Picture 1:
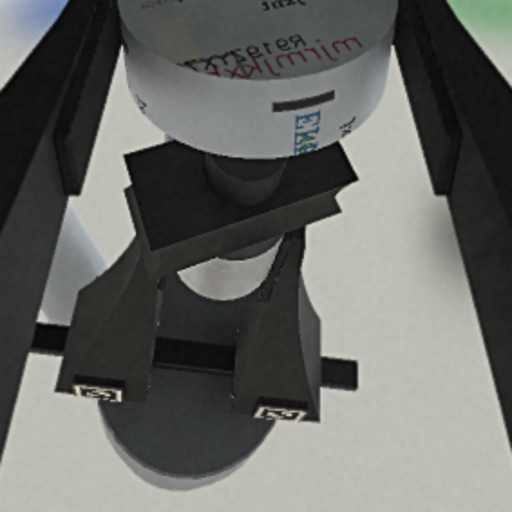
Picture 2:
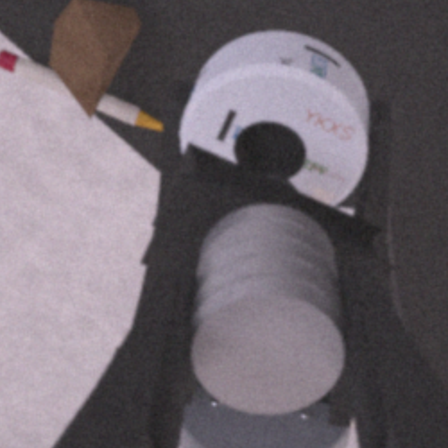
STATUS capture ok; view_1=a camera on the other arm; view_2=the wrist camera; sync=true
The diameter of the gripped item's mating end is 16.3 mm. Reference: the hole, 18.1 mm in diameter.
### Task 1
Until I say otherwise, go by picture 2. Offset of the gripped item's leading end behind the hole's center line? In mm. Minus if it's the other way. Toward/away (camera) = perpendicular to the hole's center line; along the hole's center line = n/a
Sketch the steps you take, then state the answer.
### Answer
Tip at (266, 206), hole at (269, 152)
Gap along the axis ≈ 19.4 mm
Pushed straight in, it lands at (277, 155)
Its miss has a component of 0.7 px away from the viewer
Scale that way ≈ 3.36 px/mm
Offset = 0.7 / 3.36 = 0.2 mm
Final answer: 0.2
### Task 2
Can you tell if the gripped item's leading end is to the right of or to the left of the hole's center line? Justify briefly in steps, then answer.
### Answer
Tip at (266, 206), hole at (269, 152)
Gap along the axis ≈ 19.4 mm
Pushed straight in, it lands at (277, 155)
Its miss has a component of 7.7 px to the right
Scale that way ≈ 4.11 px/mm
Offset = 7.7 / 4.11 = 1.9 mm
Final answer: right
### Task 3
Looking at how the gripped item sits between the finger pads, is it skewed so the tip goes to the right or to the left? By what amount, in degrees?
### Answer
0°
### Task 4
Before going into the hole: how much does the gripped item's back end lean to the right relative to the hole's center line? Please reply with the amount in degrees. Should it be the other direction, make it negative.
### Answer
5
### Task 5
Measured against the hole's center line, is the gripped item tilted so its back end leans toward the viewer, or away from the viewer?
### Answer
toward
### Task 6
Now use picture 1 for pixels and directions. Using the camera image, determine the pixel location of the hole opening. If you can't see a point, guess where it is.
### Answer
(259, 65)
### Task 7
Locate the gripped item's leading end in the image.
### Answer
(248, 143)
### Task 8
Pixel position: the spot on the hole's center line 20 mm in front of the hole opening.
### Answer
(257, 144)
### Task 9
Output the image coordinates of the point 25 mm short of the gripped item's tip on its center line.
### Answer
(234, 199)
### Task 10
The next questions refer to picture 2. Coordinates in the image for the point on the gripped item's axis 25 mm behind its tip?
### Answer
(267, 263)
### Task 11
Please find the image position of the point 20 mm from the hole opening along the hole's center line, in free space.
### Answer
(258, 205)
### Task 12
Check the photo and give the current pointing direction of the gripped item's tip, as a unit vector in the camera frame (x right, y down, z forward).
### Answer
[0.01, -0.52, 0.86]
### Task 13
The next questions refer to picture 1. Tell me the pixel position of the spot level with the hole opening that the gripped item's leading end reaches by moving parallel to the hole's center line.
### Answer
(248, 67)
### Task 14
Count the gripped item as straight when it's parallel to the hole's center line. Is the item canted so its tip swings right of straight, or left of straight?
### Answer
Right
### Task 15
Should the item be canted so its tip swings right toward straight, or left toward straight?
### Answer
Left
